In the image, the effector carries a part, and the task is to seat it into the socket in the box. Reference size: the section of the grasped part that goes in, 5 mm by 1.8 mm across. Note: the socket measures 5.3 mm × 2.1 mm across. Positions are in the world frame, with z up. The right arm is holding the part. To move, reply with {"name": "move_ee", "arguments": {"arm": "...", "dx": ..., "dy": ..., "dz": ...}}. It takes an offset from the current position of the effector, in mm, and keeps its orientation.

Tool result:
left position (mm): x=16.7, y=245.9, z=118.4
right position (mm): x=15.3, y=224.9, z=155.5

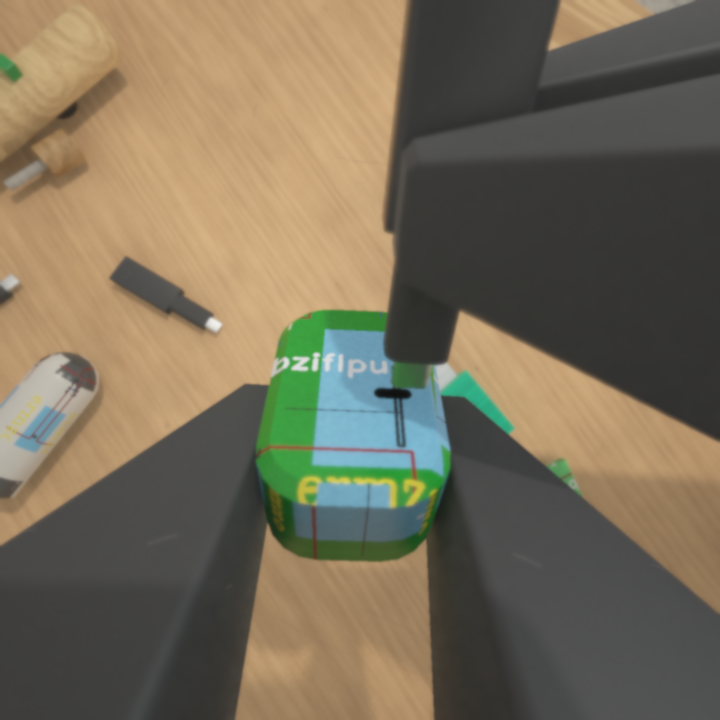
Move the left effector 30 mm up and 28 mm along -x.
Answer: {"name": "move_ee", "arguments": {"arm": "left", "dx": -28.0, "dy": 0.0, "dz": 30.0}}
